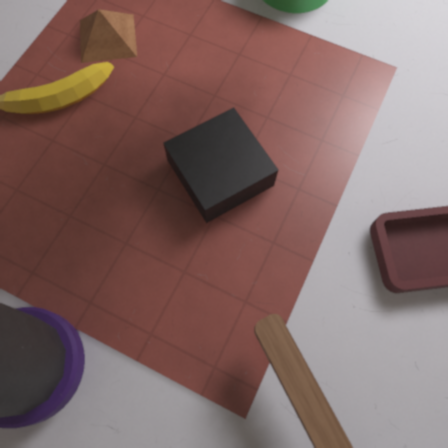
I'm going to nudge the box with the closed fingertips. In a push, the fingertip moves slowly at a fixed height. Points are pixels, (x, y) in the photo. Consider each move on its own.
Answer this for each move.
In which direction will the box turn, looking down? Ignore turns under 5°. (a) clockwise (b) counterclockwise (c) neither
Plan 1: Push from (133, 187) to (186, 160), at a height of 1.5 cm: a
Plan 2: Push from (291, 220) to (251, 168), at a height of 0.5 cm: b
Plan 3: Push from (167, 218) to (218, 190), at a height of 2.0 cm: b
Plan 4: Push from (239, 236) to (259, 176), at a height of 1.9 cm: b
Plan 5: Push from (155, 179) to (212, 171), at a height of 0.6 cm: c
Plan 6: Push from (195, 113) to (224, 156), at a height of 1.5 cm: a
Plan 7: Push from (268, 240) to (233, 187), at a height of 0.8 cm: c
